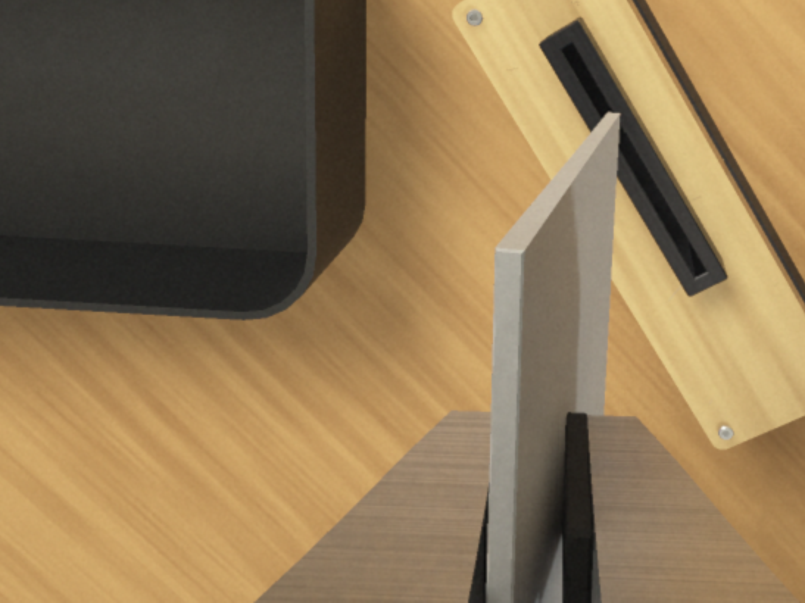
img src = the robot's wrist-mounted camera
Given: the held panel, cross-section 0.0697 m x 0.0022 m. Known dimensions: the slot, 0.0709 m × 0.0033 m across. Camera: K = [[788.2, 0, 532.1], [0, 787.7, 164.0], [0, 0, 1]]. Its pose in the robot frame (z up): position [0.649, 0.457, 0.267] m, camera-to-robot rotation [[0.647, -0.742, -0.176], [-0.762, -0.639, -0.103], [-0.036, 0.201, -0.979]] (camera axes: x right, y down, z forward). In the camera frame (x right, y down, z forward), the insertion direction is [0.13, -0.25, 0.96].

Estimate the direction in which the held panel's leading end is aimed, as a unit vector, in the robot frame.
[0.08, -0.13, -0.99]
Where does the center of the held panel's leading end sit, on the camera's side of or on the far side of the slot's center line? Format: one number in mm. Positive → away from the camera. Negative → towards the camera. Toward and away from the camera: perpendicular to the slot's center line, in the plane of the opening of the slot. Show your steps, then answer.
Leading end at (604, 298), slot at (635, 164)
Gap along the axis ≈ 64.1 mm
Pushed straight in, it lands at (613, 197)
Its miss has a component of 34.7 px away from the camera
Scale that way ≈ 3.66 px/mm
Offset = 34.7 / 3.66 = 9.5 mm
=> 9.5
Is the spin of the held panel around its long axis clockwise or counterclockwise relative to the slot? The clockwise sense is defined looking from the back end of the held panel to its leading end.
Clockwise
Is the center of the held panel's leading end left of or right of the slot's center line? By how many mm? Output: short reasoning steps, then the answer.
Leading end at (604, 298), slot at (635, 164)
Gap along the axis ≈ 64.1 mm
Pushed straight in, it lands at (613, 197)
Its miss has a component of 20.2 px left
Scale that way ≈ 3.83 px/mm
Offset = 20.2 / 3.83 = 5.3 mm
=> 5.3 mm left
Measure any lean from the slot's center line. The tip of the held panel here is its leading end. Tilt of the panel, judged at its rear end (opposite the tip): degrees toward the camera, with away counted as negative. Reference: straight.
4°
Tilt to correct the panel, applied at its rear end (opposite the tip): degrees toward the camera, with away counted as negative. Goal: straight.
-4°
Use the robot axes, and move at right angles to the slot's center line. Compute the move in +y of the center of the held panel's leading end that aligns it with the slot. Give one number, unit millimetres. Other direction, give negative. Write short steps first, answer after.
Move right ≈ 5.3 mm, along [0.63, -0.78, 0.09]
Move away from the camera ≈ -9.5 mm, along [-0.77, -0.63, -0.06]
y: 5.3 × -0.78 + -9.5 × -0.63 = 1.9 mm
=> 1.9
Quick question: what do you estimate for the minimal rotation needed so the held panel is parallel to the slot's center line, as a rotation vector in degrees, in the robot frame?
[5, -1, 1]
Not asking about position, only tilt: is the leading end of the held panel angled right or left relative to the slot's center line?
Right
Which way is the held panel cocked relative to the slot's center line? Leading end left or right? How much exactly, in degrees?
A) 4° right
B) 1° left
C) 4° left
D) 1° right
A
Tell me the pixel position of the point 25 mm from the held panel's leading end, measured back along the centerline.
(588, 352)
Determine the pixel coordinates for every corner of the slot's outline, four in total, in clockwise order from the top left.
(560, 50), (572, 43), (706, 272), (695, 278)
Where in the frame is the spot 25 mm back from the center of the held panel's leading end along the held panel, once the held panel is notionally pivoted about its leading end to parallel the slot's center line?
(598, 364)
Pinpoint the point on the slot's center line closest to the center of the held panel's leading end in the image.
(635, 252)
